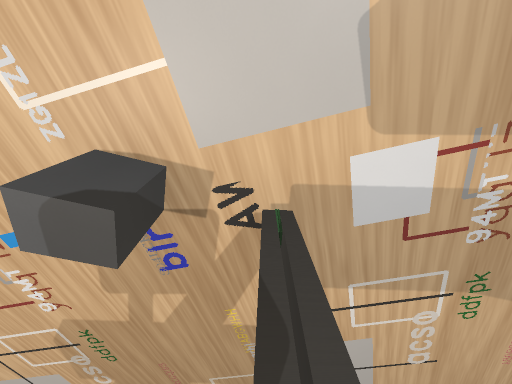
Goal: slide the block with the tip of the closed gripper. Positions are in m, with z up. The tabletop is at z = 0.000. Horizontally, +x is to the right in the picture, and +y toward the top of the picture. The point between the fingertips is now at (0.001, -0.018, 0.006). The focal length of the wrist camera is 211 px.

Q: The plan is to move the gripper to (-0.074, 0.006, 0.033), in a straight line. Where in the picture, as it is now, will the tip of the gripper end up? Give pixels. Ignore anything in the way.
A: (82, 207)

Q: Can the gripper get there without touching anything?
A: No

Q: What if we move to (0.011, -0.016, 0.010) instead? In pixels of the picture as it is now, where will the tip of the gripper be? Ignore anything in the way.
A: (296, 222)
